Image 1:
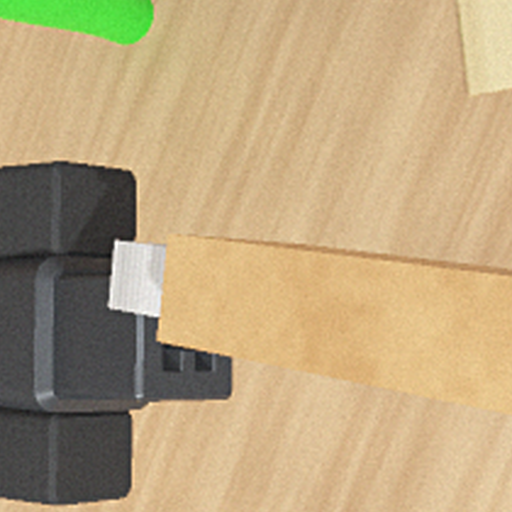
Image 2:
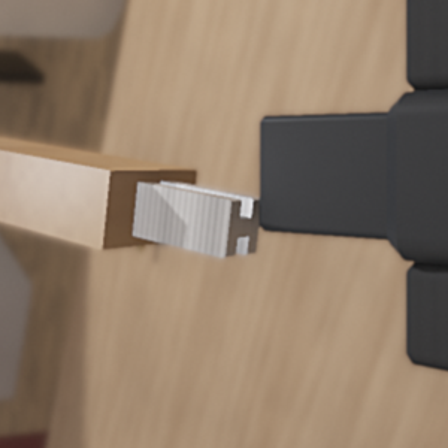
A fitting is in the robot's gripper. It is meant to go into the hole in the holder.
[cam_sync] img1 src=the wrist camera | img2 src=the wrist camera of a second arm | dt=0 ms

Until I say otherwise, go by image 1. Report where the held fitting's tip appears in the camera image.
(135, 275)
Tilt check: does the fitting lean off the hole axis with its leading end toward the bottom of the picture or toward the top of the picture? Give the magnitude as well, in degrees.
7° up
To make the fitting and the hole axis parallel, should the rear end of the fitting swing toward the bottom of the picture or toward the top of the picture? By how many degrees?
7° up
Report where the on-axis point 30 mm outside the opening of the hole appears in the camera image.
(502, 344)
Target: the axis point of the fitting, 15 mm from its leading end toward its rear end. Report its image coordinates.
(282, 298)
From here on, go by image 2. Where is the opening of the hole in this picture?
(284, 172)
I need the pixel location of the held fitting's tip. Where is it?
(244, 228)
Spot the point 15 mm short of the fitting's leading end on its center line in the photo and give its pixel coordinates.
(112, 199)
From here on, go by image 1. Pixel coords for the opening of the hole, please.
(189, 337)
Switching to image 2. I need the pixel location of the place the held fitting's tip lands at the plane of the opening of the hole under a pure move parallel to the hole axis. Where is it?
(251, 228)
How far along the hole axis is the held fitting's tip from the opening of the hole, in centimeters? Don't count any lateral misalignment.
0.06 cm
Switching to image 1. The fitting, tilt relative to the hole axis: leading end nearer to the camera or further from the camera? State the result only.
nearer
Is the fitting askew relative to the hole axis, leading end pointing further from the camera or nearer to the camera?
nearer
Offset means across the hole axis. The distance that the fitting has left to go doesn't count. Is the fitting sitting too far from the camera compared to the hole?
No
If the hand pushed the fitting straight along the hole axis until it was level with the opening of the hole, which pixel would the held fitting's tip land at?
(130, 275)
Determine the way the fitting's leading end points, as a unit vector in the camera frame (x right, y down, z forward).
[-0.66, -0.17, 0.73]
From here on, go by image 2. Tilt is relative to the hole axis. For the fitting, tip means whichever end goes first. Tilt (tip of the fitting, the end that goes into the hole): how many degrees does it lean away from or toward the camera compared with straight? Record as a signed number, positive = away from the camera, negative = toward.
-4°
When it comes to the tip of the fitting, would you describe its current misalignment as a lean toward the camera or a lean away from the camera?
Toward
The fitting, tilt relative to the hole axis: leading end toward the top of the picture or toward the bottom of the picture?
down
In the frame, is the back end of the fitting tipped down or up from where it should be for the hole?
up
